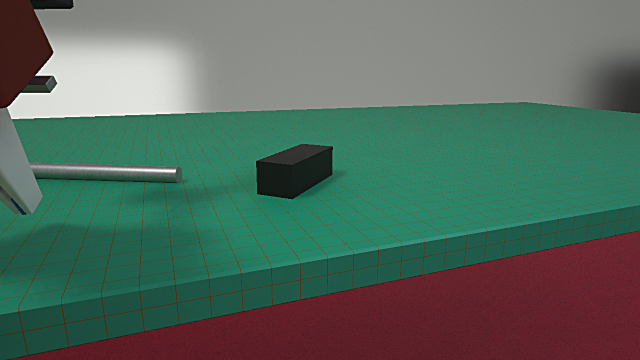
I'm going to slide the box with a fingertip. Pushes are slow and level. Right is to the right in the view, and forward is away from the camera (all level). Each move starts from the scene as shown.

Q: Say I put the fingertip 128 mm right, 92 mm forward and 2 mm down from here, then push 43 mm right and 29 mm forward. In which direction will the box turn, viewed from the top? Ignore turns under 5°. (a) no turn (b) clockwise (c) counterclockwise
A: c

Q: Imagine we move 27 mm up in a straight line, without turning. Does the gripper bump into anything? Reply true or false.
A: false

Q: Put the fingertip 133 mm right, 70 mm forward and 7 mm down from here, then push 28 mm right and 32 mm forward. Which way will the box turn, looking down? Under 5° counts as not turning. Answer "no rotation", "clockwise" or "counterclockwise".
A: no rotation

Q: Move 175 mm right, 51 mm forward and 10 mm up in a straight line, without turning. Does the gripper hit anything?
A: No.

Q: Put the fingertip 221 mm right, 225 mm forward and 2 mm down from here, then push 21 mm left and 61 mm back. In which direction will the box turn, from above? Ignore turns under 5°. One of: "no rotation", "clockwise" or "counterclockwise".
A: no rotation

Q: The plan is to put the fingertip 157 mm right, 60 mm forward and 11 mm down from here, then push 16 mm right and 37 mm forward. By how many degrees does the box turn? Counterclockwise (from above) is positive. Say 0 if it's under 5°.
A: 0
